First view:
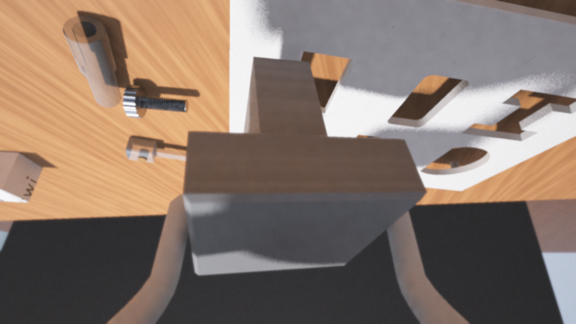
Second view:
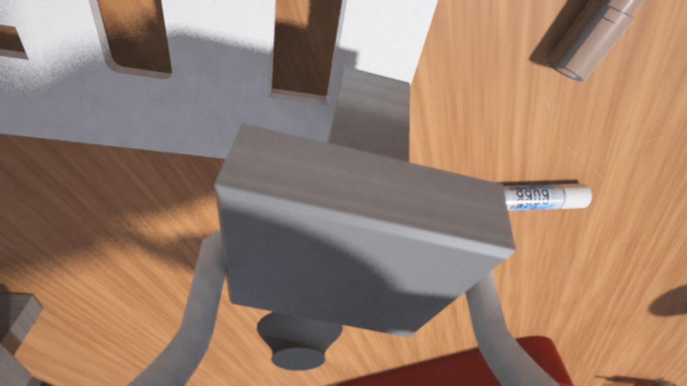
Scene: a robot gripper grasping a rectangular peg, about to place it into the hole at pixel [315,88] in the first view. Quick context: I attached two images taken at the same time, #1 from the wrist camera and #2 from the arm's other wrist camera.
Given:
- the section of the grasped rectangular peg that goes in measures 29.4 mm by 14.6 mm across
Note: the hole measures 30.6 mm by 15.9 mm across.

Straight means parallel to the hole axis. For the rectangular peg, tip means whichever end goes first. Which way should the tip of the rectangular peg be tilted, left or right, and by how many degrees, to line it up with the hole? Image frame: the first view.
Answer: Right, 9 degrees
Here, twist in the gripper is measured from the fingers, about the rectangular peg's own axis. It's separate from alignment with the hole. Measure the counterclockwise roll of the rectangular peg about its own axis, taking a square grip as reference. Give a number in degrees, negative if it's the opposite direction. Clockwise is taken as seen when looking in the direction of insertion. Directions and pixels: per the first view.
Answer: -12
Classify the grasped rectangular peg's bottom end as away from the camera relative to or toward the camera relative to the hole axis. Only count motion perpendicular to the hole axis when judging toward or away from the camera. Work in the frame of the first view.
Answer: Toward
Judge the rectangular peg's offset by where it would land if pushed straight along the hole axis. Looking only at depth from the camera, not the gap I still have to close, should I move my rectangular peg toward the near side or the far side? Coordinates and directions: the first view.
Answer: Toward the far side.
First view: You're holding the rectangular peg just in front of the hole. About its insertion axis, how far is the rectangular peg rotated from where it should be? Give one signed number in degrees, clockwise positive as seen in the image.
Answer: +2°
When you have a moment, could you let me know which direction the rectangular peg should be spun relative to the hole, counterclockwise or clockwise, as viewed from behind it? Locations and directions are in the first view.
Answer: Counterclockwise
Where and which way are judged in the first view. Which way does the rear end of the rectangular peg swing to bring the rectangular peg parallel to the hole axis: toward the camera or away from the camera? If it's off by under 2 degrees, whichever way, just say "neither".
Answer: Away
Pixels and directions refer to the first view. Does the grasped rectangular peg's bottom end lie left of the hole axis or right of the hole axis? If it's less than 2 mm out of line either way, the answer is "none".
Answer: Left
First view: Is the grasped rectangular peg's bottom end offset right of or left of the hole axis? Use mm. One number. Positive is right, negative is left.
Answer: -13.9
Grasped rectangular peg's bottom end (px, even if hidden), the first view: [272, 98]
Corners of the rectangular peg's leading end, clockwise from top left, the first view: [257, 57], [303, 62], [283, 129], [247, 127]
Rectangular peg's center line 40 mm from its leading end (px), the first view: [288, 225]
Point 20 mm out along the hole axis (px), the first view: [316, 137]
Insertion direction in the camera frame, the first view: [0.04, -0.90, 0.43]
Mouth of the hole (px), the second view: [304, 44]
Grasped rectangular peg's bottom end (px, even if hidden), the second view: [361, 121]
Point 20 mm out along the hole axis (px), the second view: [300, 79]
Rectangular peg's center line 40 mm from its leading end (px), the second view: [342, 265]
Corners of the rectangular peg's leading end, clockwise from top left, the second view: [349, 68], [403, 82], [371, 162], [328, 152]
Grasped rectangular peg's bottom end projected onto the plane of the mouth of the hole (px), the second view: [357, 92]
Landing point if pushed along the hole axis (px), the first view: [275, 59]
